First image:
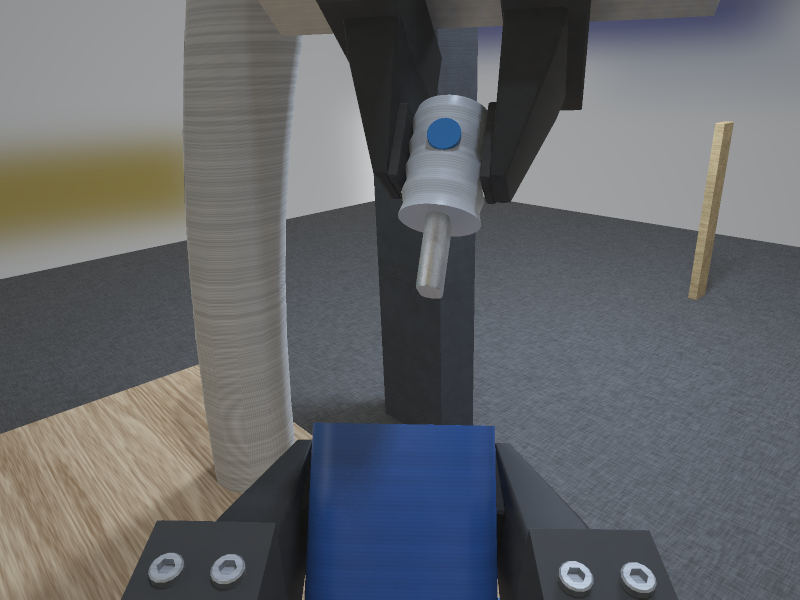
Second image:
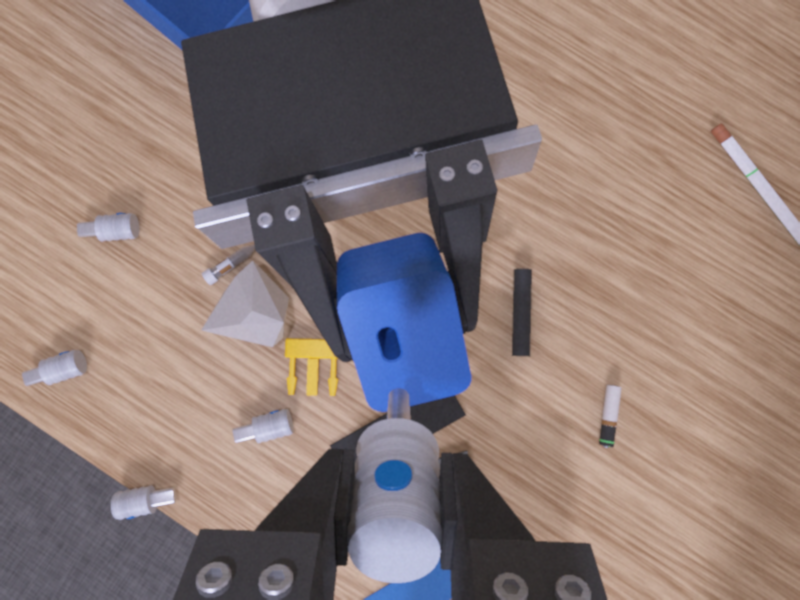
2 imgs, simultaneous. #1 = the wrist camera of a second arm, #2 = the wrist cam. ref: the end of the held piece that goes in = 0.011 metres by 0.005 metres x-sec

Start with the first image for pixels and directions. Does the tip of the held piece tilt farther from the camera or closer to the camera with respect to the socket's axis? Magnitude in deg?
0°
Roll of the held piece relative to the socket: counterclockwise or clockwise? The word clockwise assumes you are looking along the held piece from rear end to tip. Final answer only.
Clockwise
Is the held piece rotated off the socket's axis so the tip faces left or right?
Left
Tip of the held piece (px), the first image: [429, 292]
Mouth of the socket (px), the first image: [428, 425]
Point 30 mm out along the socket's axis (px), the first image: [429, 280]
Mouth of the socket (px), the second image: [389, 344]
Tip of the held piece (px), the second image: [399, 405]
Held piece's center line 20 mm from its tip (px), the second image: [397, 465]
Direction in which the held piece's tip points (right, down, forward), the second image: [0.02, -0.49, 0.87]
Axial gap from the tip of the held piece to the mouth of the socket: 27.4 mm
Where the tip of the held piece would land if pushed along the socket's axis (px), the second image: [389, 344]
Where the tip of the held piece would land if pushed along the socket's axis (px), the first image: [428, 425]
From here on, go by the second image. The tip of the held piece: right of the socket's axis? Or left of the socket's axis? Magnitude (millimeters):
0.0 mm
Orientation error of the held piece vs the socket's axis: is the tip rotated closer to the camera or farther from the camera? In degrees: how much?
0°
